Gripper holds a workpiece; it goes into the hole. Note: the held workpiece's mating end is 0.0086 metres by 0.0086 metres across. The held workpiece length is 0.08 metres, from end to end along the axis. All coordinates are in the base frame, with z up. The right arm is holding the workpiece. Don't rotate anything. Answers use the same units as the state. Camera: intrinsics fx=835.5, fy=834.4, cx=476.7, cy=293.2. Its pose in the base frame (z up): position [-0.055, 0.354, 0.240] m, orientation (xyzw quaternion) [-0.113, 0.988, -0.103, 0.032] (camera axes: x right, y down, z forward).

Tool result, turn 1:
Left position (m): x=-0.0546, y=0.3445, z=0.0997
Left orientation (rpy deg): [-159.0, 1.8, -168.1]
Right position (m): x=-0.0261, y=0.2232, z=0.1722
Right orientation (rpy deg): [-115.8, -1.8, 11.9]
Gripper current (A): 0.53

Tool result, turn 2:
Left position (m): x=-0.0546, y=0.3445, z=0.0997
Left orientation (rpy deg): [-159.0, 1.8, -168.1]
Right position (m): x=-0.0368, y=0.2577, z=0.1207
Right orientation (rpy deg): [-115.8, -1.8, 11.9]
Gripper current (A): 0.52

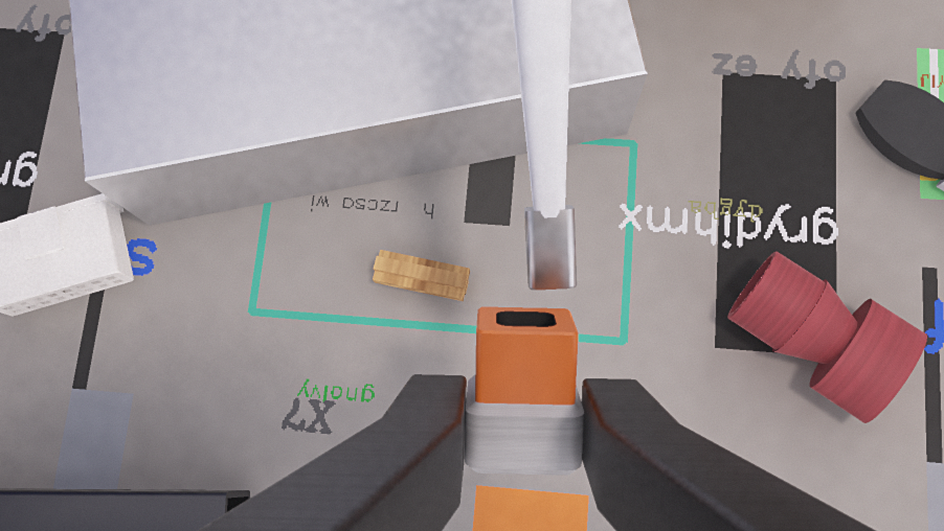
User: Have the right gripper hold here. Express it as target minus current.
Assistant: x=0.0000, y=0.0000, z=0.0000

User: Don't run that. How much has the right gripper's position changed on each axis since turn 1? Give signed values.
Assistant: x=-0.0107, y=0.0345, z=-0.0515
